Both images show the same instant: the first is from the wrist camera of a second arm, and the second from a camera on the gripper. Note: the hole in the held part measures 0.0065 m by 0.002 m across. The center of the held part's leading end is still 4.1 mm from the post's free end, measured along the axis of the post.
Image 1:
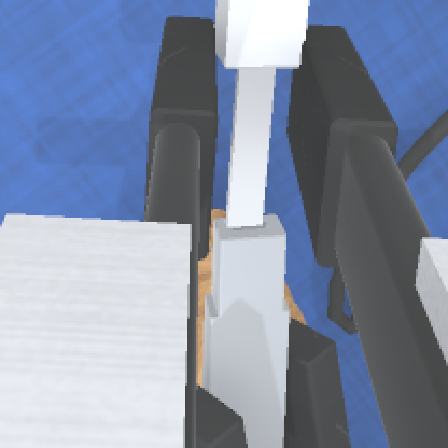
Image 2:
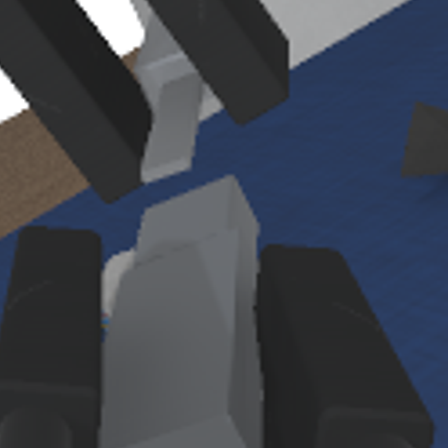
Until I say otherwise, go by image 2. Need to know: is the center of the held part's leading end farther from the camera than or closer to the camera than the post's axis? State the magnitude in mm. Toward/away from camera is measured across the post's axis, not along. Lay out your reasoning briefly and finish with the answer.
Image 2: leading end at (200, 217), post at (164, 170)
Image 1: leading end at (249, 226), post at (243, 223)
Let g be the gap along the axis, d the offset away from image 2's camera, and s the offset to the right in image 2
s ≈ 5.2 mm
In image 2 it looks 4.5 mm out along the axis: 0.45 g + 0.89 d - 0.03 s = 4.5
In image 1 it looks 0.3 mm out along the axis: 0.85 g - 0.35 d - 0.4 s = 0.3
Solving: g = 4.1 mm, d = 3.2 mm
=> farther, 3.2 mm
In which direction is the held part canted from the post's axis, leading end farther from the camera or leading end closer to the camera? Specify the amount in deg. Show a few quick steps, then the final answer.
Leading end at (200, 217)
30 mm back along its center line: (182, 348)
If it were straight, that would be at (179, 362)
The difference has a component of 13.9 px closer to the camera
At about 8.64 px/mm, that's 13.9 / 8.64 = 1.6 mm
Its rear end leans asin(1.6 / 30) = 3° that way, so its leading end points farther from the camera
=> farther, 3°
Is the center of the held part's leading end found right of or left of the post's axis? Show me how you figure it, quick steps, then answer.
Leading end at (200, 217), post at (164, 170)
Gap along the axis ≈ 4.1 mm
Pushed straight on, it lands at (203, 201)
Its miss has a component of 43.2 px right
Scale that way ≈ 8.23 px/mm
Offset = 43.2 / 8.23 = 5.2 mm
=> right
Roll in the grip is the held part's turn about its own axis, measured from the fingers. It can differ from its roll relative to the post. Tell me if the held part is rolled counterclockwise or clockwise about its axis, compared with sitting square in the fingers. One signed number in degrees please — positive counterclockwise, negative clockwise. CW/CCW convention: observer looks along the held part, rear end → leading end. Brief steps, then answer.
Across its leading end, its midline runs from (156, 235) to (246, 199)
Square in the fingers, that would run from (151, 211) to (250, 223)
So it's rolled about 31° counterclockwise
=> +31
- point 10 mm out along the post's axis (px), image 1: (239, 276)
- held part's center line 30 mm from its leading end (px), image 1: (244, 375)
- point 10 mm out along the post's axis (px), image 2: (156, 209)
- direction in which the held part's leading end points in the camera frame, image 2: [0.16, -0.34, 0.93]
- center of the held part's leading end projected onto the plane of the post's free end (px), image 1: (251, 205)
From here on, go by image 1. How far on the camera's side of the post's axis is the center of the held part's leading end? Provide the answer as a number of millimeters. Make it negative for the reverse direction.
-6.0
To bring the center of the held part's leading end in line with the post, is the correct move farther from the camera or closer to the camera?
closer
